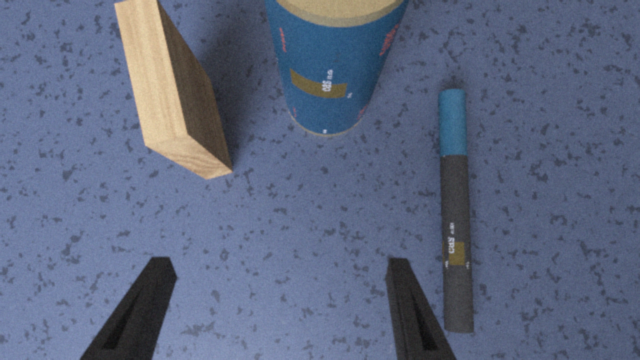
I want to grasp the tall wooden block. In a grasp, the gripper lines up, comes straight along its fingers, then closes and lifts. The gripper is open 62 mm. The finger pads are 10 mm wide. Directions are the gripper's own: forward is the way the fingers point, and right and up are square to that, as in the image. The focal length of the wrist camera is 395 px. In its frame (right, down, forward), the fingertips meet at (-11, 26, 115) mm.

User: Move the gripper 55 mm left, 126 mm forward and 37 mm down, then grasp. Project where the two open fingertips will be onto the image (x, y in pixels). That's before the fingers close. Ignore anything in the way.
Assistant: (153, 127) and (258, 128)

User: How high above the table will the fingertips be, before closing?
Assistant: 15 mm

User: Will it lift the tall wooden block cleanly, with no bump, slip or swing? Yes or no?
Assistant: Yes

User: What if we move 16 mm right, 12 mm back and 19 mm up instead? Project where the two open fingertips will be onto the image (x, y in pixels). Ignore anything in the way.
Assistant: (207, 261) and (468, 262)

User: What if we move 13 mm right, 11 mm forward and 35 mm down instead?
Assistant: (239, 299) and (406, 300)
